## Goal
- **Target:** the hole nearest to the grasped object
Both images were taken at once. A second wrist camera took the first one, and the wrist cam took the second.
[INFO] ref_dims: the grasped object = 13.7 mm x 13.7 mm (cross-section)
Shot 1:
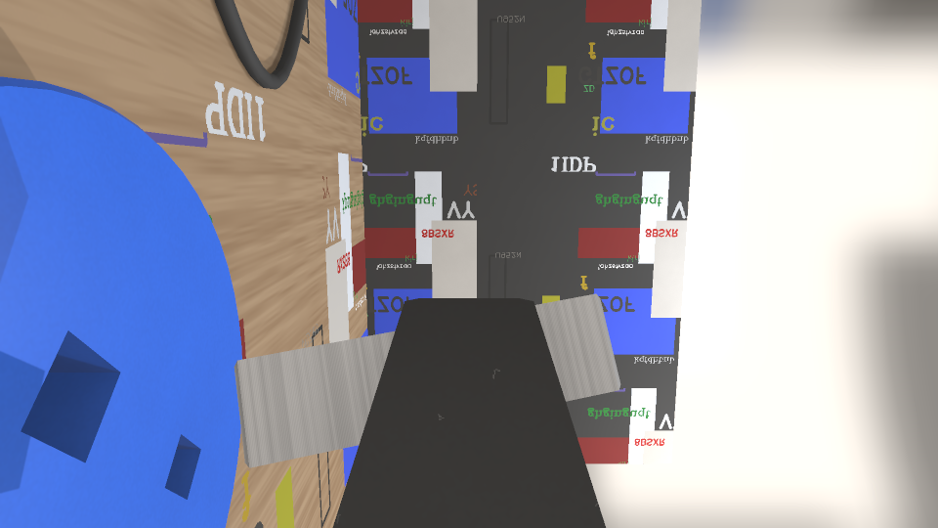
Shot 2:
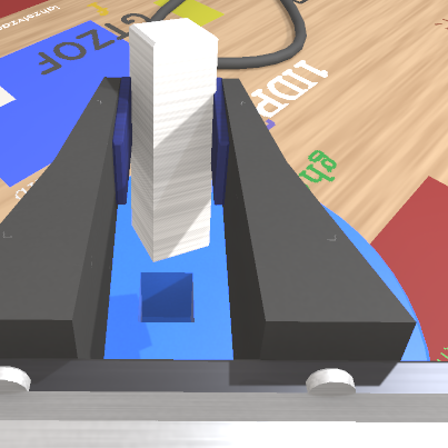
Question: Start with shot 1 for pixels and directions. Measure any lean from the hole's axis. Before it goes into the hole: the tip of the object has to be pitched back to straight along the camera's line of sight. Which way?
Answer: Away from the lens
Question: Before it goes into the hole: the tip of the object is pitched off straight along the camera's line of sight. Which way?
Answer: Toward the lens
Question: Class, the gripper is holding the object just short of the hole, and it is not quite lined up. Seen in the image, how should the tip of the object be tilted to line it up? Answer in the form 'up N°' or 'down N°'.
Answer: up 11.2°
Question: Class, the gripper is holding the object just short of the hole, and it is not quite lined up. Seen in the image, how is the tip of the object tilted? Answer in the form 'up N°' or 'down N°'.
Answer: down 11.2°
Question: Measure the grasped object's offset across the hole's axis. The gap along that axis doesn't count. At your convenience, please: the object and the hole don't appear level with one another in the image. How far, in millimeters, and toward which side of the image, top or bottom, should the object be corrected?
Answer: Toward the top, 1.8 mm
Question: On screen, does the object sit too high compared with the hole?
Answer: No
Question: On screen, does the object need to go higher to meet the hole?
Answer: Yes
